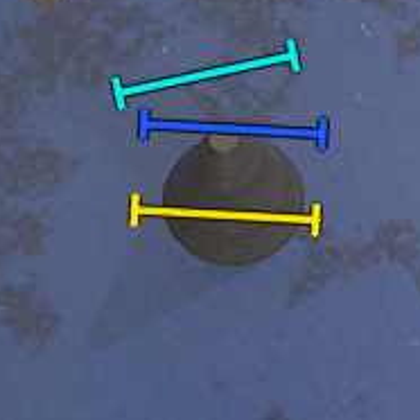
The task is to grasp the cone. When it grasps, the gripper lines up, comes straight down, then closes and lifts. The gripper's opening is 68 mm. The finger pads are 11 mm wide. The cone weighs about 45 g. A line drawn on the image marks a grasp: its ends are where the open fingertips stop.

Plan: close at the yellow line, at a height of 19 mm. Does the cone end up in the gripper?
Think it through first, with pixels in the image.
Open fingertips: (134, 209) and (315, 220)
Way in: clear.
The fingers overlap it by 20 mm from their tips.
They meet a corner or a slope.
That's too steep for friction to hold.
Answer: No
